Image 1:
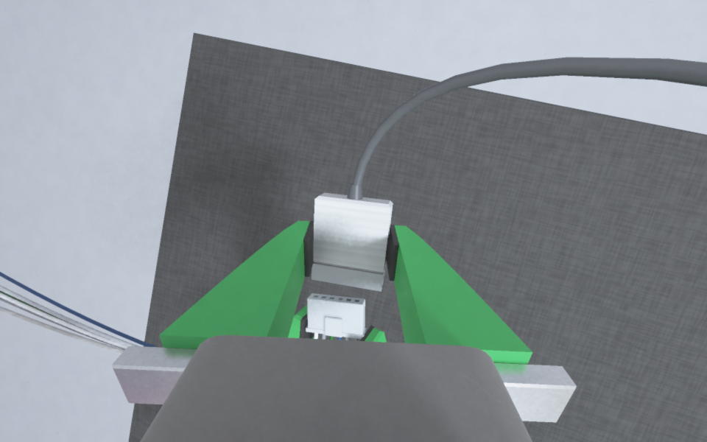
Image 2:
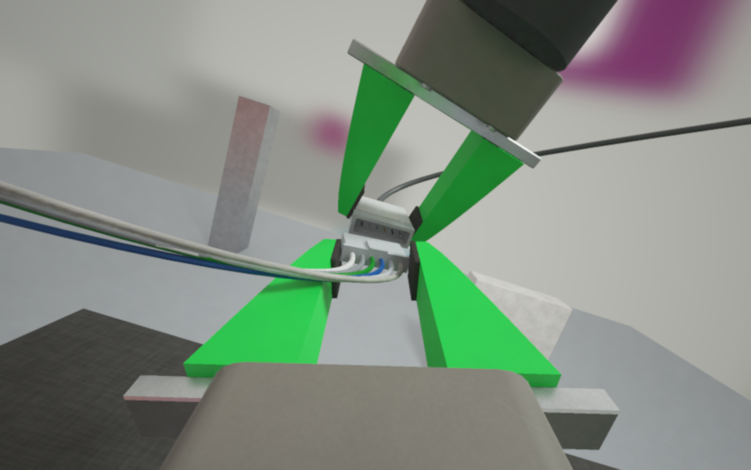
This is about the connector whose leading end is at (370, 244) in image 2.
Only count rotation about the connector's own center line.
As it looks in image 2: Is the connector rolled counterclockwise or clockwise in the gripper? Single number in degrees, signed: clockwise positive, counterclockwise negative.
14
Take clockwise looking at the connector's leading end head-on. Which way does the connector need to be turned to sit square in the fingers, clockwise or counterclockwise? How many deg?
14° clockwise
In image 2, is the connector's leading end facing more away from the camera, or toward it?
away
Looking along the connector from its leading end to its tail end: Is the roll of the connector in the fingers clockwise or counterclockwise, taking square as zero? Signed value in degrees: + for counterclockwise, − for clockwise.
14
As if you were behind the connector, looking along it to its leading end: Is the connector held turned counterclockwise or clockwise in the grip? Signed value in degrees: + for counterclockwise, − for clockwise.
-14
